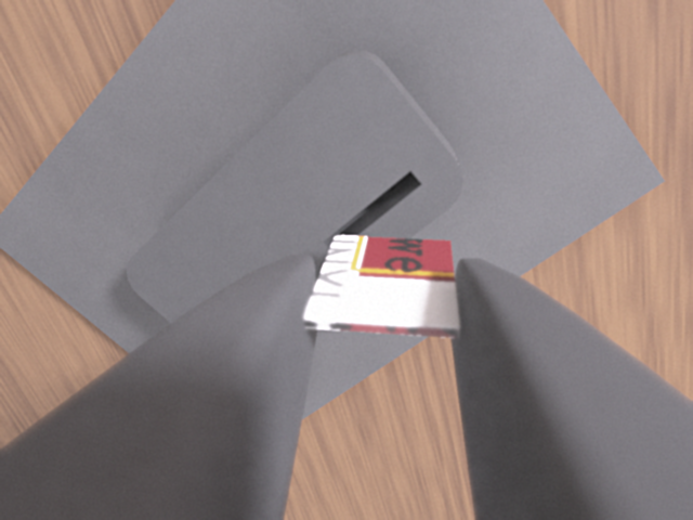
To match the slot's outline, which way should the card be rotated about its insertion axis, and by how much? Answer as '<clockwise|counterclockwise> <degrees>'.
counterclockwise 41
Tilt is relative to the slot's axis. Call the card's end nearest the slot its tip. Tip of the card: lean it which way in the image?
Left
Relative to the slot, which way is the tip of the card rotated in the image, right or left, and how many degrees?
Right, 3 degrees
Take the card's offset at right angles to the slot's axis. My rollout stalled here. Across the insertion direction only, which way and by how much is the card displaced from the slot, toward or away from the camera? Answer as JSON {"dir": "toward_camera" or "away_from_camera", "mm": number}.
{"dir": "away_from_camera", "mm": 2}
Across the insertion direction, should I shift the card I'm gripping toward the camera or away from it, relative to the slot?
I should shift it toward the camera.
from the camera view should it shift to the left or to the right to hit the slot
to the left
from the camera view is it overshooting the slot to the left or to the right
to the right
